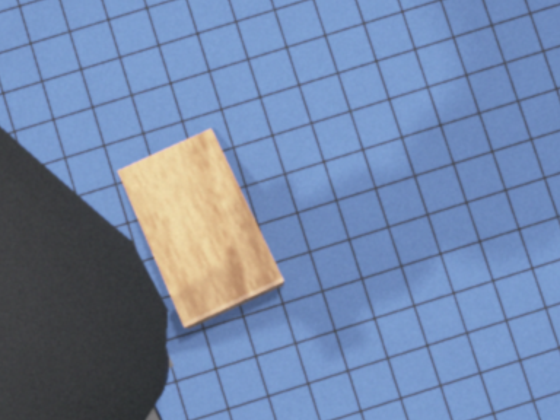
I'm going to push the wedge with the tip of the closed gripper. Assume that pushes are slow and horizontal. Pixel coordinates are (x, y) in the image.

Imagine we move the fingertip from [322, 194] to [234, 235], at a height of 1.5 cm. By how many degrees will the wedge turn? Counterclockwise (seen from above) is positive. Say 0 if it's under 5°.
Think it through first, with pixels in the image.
In the image, it goes mostly left.
The center of mass is at [209, 247].
The push's line passes through the center of mass.
Pushing left, through the center of mass, slides it with almost no turn.
Answer: 0
